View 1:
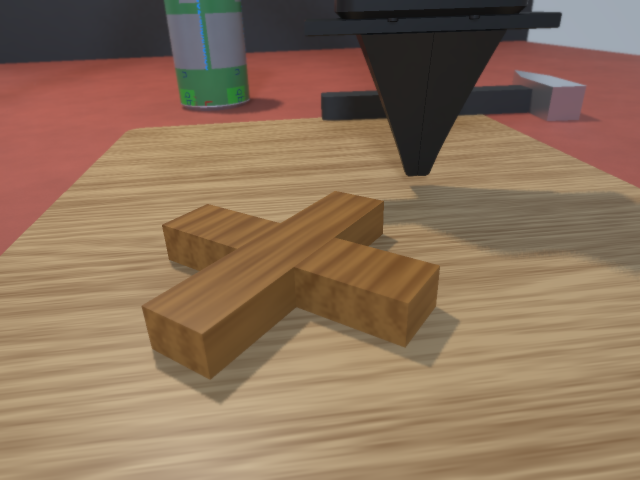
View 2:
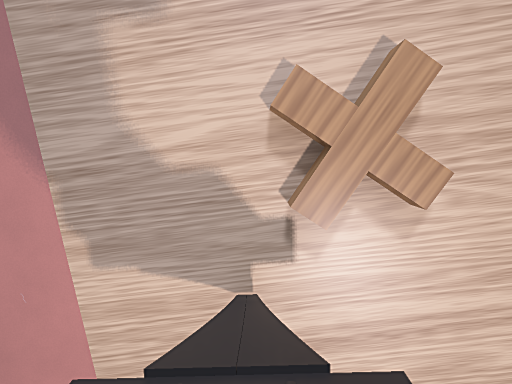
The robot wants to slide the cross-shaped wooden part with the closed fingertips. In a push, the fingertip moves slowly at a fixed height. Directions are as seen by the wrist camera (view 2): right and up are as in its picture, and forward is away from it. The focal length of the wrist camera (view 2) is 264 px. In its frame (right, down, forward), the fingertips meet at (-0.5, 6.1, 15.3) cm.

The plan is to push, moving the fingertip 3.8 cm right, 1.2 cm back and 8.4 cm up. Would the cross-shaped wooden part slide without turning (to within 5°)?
No
